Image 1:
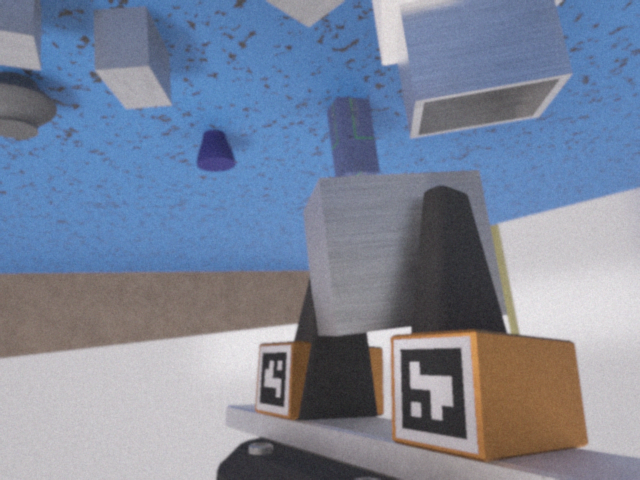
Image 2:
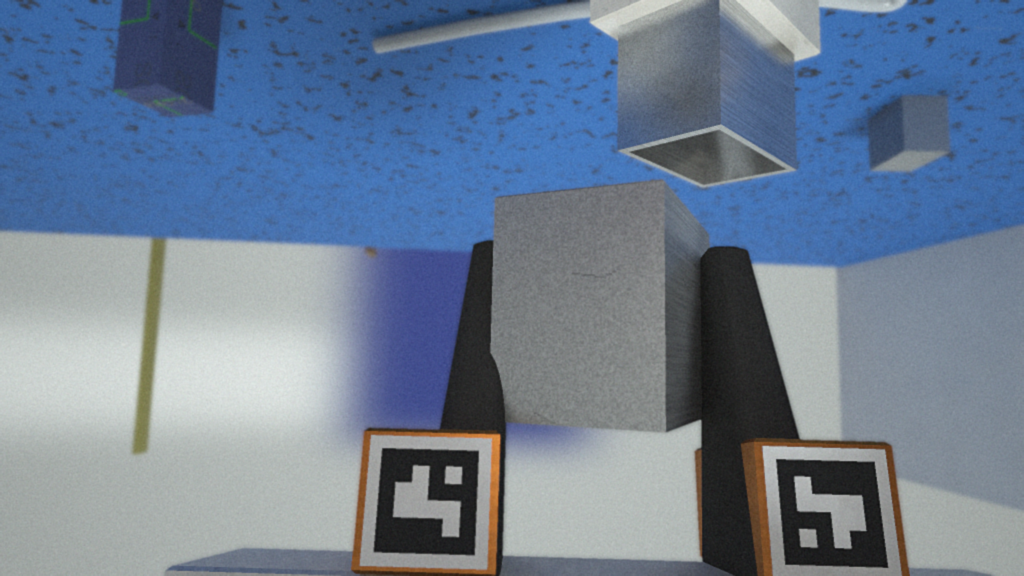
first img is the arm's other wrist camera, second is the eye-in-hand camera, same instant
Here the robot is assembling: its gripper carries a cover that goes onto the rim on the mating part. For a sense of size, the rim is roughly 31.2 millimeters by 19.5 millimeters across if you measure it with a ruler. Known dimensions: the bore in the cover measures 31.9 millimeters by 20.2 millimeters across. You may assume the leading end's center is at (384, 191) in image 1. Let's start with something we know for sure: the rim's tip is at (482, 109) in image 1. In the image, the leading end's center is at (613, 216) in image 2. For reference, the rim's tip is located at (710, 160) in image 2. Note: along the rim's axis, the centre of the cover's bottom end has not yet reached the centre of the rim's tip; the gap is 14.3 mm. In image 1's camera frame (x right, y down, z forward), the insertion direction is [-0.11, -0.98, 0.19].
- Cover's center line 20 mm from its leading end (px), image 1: (396, 274)
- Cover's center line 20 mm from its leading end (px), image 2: (612, 342)
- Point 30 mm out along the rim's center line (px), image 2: (711, 324)
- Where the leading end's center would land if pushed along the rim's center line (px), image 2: (614, 130)
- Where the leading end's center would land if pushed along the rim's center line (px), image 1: (375, 135)
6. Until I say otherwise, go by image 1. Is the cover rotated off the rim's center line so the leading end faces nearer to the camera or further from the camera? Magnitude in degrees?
0°
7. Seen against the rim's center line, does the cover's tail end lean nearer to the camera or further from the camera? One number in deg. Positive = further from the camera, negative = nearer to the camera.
0
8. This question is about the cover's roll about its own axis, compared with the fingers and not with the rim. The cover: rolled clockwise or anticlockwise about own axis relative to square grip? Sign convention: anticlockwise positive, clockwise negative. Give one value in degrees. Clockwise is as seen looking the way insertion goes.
+25
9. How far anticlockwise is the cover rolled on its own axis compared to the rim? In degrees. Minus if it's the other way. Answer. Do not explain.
-18
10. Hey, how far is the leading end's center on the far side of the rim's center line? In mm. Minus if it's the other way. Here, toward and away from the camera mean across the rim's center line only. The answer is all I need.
+0.3
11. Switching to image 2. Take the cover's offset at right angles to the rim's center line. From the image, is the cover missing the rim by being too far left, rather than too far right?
Yes
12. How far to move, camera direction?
18.6 mm away from the camera.
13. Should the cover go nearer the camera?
No
